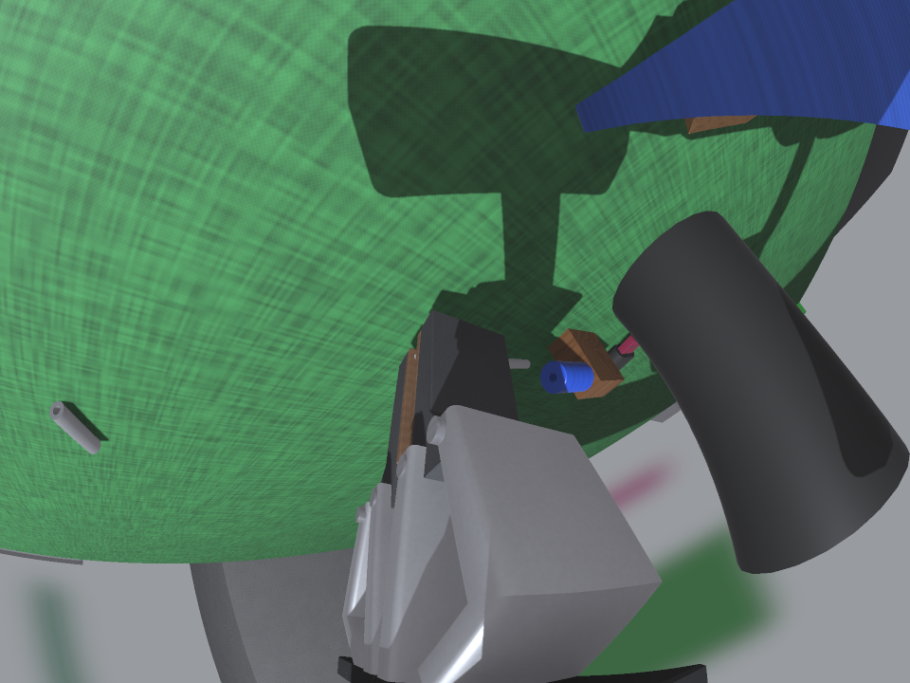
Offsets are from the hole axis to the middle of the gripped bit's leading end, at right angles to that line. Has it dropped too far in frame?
No
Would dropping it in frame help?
Yes
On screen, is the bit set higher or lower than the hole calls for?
higher
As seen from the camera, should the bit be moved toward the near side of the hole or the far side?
near
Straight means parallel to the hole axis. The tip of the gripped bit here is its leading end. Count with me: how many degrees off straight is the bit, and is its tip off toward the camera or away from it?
10 degrees, away from the camera.
